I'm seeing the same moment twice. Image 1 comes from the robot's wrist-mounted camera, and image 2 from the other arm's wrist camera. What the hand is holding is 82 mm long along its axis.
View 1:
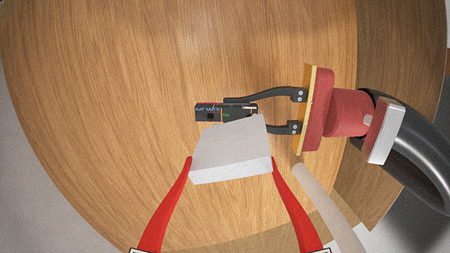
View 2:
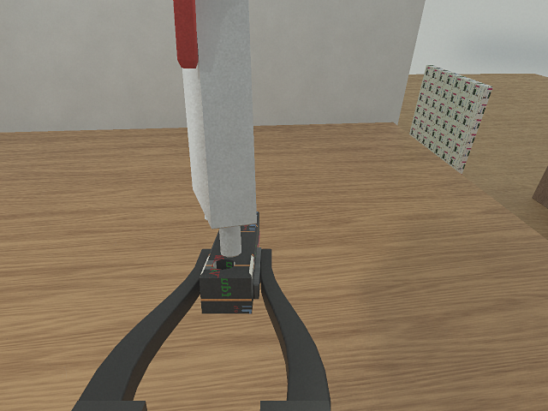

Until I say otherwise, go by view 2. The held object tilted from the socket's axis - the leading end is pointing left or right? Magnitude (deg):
right, 1°
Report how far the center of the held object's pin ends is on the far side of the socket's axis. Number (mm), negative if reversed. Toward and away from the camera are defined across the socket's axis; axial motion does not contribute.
-5
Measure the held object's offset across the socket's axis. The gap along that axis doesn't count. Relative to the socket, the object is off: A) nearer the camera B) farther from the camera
A
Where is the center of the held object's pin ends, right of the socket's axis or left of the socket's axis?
left
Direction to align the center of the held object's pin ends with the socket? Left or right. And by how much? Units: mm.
right, 4 mm
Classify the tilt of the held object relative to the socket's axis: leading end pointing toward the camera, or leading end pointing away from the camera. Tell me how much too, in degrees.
toward, 3°
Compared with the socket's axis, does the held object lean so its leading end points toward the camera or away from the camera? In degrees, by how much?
toward, 3°
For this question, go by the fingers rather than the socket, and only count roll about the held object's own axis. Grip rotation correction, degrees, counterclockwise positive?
-18°
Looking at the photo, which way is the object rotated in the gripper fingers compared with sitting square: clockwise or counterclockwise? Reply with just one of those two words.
counterclockwise
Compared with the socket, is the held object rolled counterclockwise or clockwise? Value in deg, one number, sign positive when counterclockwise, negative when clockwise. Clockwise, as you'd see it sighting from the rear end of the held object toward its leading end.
18
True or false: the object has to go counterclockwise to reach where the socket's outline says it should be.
False.
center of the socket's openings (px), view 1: x=230, y=116
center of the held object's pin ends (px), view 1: x=235, y=121
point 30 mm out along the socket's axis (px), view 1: x=228, y=128
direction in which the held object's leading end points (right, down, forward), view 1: [0.09, -0.48, 0.87]
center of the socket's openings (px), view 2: x=231, y=240
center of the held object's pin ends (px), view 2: x=220, y=233
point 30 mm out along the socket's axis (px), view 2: x=228, y=174
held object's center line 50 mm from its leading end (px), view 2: x=212, y=112
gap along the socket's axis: 6 mm
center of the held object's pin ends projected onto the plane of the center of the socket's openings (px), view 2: x=221, y=245
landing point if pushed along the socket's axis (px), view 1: x=235, y=119
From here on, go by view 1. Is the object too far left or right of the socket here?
right
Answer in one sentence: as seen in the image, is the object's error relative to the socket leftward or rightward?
Its error is rightward.
